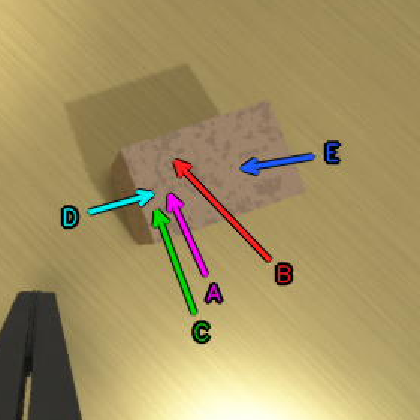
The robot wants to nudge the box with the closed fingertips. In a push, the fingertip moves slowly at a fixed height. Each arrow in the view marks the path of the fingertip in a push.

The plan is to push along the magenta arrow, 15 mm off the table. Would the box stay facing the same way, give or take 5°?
No
